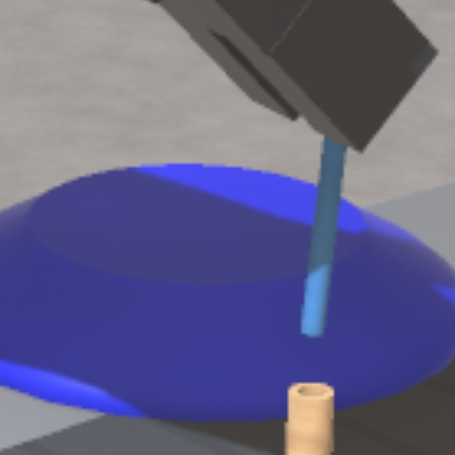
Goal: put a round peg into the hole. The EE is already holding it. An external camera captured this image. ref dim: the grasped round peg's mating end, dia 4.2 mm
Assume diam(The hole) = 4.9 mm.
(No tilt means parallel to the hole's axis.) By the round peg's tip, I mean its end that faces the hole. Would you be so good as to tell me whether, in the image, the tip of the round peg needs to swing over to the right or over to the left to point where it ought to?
It needs to swing 4° over to the right.
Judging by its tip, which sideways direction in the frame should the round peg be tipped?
Right
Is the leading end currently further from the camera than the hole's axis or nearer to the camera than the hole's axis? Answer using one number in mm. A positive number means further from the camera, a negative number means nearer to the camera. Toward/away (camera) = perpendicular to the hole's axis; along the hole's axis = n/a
0.5
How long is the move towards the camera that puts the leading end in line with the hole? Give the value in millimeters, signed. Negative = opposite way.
0.5
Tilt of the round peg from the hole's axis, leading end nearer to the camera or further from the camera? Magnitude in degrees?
1° nearer
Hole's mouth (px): [311, 391]
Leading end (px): [312, 334]
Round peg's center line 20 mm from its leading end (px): [324, 227]
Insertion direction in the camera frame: [-0.03, 0.90, 0.43]
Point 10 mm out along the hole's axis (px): [314, 339]
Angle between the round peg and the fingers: 48°
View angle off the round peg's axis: 69°
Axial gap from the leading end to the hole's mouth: 10.7 mm
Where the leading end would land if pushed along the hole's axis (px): [309, 390]
